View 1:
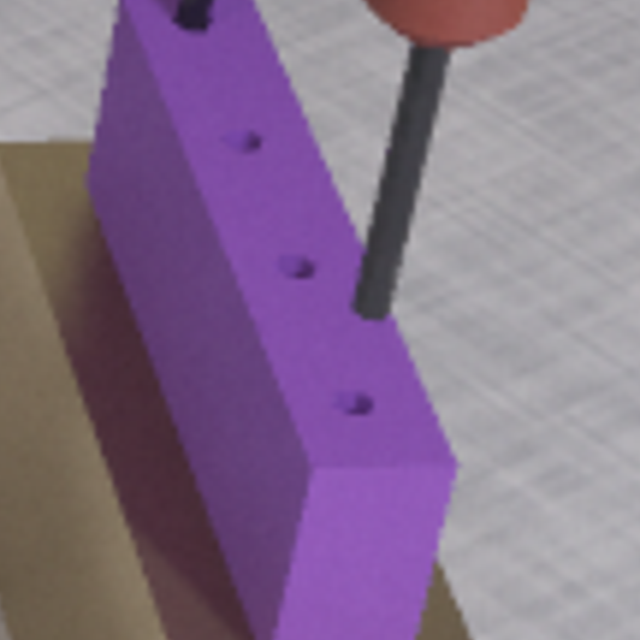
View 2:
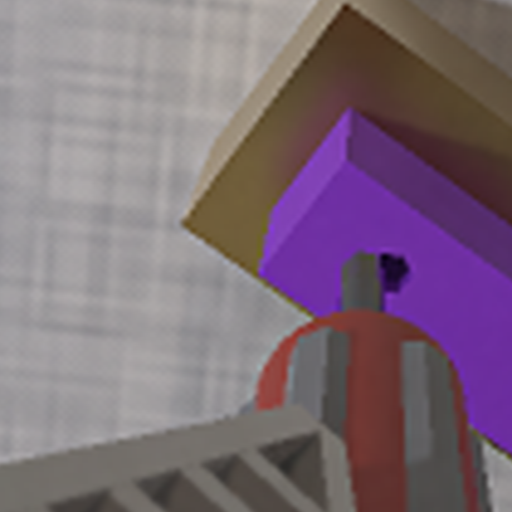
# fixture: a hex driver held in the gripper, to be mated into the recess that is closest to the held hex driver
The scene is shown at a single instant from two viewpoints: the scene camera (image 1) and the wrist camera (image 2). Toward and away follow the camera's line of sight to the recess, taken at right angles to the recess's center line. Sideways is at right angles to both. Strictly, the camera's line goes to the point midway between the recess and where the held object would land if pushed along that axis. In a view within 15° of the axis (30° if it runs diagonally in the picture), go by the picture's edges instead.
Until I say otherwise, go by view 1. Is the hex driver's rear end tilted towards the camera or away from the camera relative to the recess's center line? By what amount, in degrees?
0 deg

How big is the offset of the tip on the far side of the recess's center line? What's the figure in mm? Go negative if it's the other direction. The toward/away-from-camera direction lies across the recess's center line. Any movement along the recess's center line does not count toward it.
-6.8

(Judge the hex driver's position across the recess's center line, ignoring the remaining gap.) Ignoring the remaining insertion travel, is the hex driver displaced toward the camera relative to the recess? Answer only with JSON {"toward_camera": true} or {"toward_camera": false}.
{"toward_camera": true}

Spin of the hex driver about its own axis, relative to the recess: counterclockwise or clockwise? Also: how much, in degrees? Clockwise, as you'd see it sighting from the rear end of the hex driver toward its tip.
Can't tell exactly from this view: probably between 17 deg clockwise and 14 deg counterclockwise. A closer look or another angle would help.
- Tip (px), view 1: (370, 312)
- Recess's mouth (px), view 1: (352, 402)
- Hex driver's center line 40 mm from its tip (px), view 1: (434, 34)
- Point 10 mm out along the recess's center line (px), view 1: (367, 338)
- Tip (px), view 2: (363, 269)
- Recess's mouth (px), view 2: (390, 273)
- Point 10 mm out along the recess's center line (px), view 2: (391, 297)
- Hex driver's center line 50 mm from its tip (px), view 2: (359, 430)
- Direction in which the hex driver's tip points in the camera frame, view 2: [0.01, -0.29, 0.96]
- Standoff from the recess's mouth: 18.7 mm
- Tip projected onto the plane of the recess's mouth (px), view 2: (364, 226)
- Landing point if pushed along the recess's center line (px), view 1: (342, 433)
